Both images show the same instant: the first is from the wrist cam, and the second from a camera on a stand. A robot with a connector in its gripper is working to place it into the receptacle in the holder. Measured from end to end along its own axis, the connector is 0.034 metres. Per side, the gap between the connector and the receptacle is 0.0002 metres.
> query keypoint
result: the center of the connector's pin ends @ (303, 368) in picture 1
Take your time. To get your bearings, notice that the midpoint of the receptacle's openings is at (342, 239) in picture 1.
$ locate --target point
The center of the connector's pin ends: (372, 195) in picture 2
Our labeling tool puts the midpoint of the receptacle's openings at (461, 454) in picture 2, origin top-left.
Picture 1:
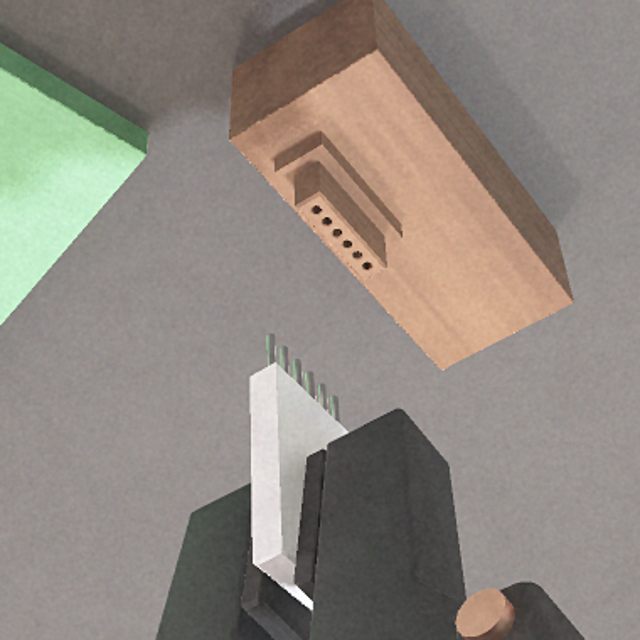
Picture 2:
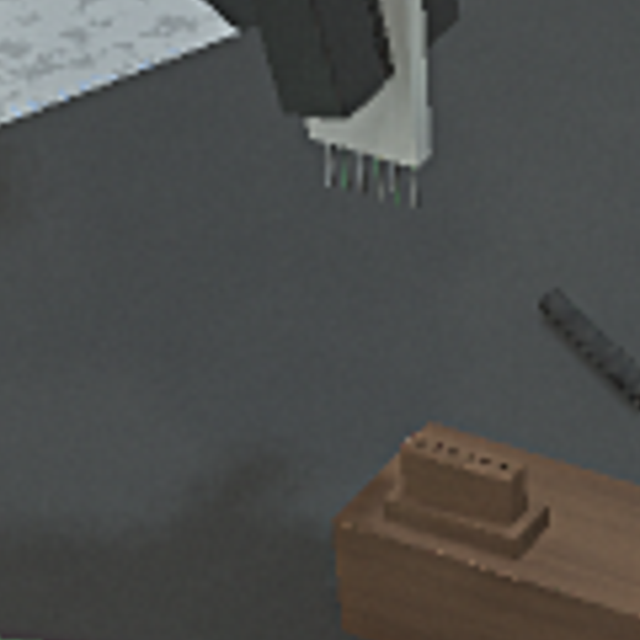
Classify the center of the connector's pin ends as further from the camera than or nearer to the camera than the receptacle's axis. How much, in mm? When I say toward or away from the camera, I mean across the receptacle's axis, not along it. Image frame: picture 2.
further, 7 mm

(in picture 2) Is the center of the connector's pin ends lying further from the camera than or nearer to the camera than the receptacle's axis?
further

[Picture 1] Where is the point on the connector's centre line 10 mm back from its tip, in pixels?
(306, 428)

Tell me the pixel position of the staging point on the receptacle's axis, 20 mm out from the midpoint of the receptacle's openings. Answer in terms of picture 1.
(347, 333)

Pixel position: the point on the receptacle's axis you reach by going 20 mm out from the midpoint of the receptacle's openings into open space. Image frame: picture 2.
(452, 327)

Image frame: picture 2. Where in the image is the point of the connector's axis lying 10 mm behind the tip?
(368, 125)

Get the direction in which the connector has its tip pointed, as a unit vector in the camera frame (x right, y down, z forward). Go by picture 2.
[0.03, 0.72, 0.69]

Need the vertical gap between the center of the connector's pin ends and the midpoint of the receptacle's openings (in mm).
36 mm

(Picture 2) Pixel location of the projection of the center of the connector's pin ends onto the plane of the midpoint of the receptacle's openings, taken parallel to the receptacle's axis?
(393, 430)

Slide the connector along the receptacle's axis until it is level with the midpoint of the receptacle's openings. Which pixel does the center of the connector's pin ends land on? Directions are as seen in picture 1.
(299, 185)

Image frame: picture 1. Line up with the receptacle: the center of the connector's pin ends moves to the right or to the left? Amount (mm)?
right, 6 mm

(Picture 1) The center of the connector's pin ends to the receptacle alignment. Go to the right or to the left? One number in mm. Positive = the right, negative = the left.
+6

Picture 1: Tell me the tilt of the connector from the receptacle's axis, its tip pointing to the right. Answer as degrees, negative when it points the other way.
-1.5
